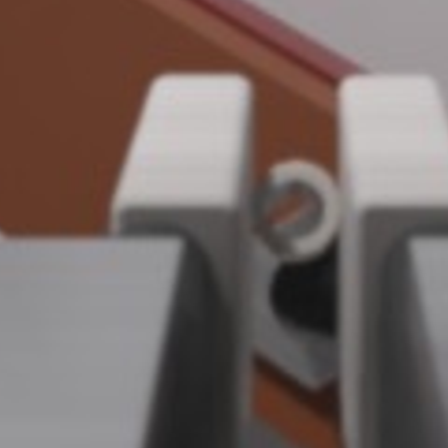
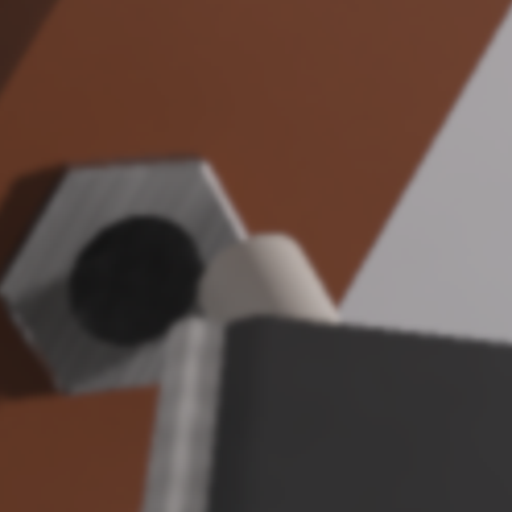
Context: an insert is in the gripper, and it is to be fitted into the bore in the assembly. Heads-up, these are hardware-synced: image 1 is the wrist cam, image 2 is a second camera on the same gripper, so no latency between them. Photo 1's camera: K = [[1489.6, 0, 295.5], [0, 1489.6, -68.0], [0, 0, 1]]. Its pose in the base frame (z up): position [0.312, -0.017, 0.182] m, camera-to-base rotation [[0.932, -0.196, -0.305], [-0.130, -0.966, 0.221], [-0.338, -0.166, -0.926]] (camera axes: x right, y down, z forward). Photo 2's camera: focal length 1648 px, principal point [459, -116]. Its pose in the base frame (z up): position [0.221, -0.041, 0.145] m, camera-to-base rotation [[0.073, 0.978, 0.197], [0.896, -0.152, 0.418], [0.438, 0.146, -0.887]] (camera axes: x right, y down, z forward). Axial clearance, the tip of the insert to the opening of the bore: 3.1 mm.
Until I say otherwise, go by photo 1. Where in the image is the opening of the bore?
[312, 295]
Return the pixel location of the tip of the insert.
[296, 223]
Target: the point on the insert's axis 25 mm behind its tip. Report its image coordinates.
[296, 210]
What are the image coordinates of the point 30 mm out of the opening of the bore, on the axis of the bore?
[180, 319]
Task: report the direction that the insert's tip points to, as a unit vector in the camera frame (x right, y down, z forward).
[0.00, 0.23, 0.97]
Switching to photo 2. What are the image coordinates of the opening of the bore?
[136, 280]
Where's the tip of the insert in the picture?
[251, 278]
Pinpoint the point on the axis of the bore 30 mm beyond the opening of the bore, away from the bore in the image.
[305, 510]
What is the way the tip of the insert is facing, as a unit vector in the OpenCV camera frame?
[-0.44, -0.47, 0.76]
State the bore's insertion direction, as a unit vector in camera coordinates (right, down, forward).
[-0.44, -0.15, 0.89]
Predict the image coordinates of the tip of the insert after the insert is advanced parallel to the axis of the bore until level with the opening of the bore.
[235, 260]
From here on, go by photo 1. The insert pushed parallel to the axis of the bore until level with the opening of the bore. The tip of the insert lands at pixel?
[307, 223]
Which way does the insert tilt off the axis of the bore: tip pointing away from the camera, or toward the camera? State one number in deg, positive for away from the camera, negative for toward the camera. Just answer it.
20
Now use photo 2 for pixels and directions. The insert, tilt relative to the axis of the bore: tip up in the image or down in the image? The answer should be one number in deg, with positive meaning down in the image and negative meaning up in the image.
-20
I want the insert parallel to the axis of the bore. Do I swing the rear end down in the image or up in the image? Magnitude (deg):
Up, 20 degrees
